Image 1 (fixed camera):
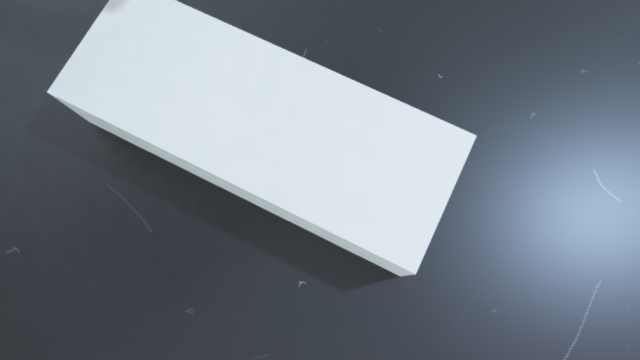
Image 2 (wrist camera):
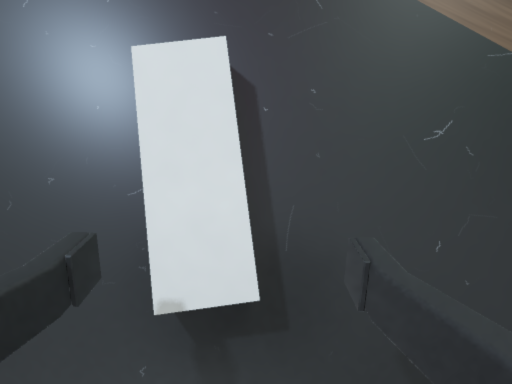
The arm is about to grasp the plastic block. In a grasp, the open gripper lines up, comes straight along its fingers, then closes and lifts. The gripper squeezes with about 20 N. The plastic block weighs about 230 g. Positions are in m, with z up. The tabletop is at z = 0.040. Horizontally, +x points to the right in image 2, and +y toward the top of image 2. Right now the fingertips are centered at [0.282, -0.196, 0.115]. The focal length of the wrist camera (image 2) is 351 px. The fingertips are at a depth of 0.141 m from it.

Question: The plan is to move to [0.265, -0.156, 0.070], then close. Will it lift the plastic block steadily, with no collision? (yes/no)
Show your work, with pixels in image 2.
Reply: Open fingertips: [106, 178] and [288, 182]
Their height above the table: 0.030 m
Way in: clear.
The fingers overlap it by 0.007 m from their tips.
Width at the pads: 0.056 m
Once gripped, the pads press on it about 15° from head-on.
Weight: about 230 g
Center of mass: [196, 172]
The pads can hold that.
Answer: yes

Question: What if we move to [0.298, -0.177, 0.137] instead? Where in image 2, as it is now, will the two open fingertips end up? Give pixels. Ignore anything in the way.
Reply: [122, 200] and [405, 206]

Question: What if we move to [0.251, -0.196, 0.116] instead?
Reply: [19, 255] and [269, 259]
